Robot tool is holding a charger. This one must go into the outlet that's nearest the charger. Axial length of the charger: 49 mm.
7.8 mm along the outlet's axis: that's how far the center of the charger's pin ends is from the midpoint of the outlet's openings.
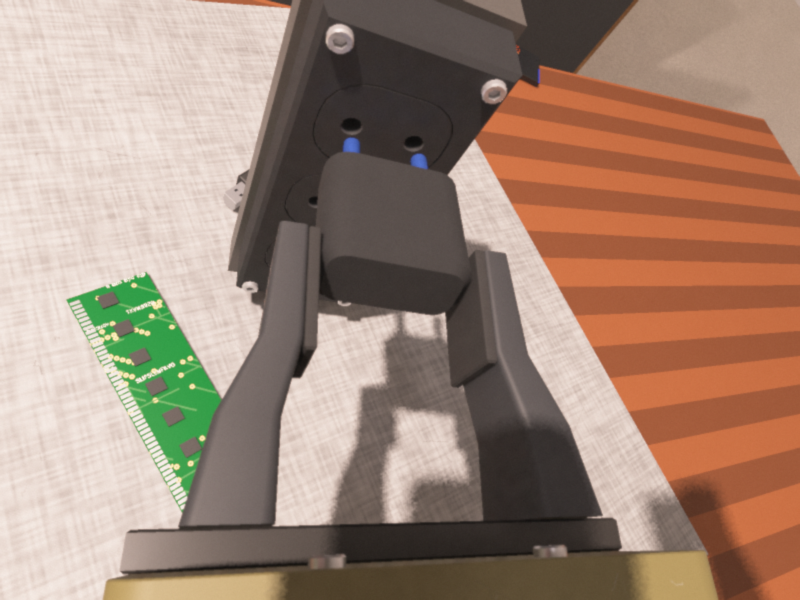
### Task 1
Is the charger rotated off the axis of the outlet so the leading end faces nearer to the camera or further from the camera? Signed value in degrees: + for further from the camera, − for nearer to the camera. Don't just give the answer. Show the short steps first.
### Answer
Leading end at [385, 151]
30 mm back along its center line: [389, 226]
If it were straight, that would be at [390, 243]
The difference has a component of 14.4 px nearer to the camera
At about 2.34 px/mm, that's 14.4 / 2.34 = 6.2 mm
Its rear end leans asin(6.2 / 30) = 12° that way, so its leading end points further from the camera
Final answer: 12
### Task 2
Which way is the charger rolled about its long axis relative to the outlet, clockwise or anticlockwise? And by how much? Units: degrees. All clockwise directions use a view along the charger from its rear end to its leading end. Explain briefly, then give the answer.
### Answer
Across its leading end, its midline runs from [344, 141] to [425, 161]
Matched to the outlet, that would run from [345, 138] to [424, 164]
So it's rolled about 5° anticlockwise
Final answer: Anticlockwise, 5°
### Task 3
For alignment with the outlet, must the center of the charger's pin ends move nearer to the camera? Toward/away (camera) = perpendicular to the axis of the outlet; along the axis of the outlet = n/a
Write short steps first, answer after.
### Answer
Leading end at [385, 151], outlet at [383, 135]
Gap along the axis ≈ 7.8 mm
Pushed straight in, it lands at [384, 130]
Its miss has a component of 4.6 px nearer to the camera
Scale that way ≈ 2.63 px/mm
Offset = 4.6 / 2.63 = 1.7 mm
Final answer: No
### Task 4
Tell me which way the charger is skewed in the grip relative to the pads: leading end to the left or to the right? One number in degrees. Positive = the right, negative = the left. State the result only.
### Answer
4
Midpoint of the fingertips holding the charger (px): [388, 259]
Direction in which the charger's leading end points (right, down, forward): [-0.05, -0.78, 0.63]
